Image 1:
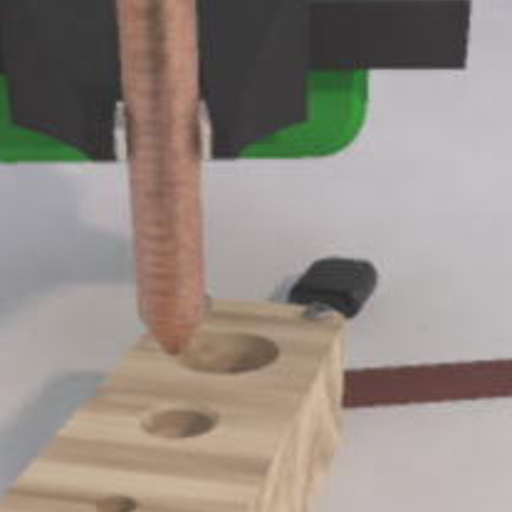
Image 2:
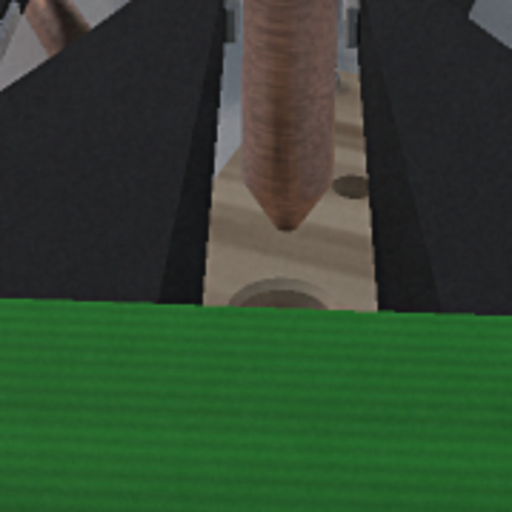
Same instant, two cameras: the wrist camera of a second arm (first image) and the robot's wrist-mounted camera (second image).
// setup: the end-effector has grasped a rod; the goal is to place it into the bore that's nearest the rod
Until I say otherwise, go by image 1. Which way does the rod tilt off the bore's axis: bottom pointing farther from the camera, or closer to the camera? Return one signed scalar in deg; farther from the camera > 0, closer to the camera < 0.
0
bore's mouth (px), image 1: [177, 419]
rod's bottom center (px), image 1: [173, 351]
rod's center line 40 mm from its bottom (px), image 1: [160, 77]
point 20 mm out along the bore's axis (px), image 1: [171, 300]
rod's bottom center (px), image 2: [286, 224]
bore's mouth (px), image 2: [284, 314]
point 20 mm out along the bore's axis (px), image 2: [287, 162]
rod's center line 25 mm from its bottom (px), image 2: [290, 25]
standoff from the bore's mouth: 11.8 mm
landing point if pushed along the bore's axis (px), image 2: [284, 313]
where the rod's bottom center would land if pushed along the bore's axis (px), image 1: [177, 420]
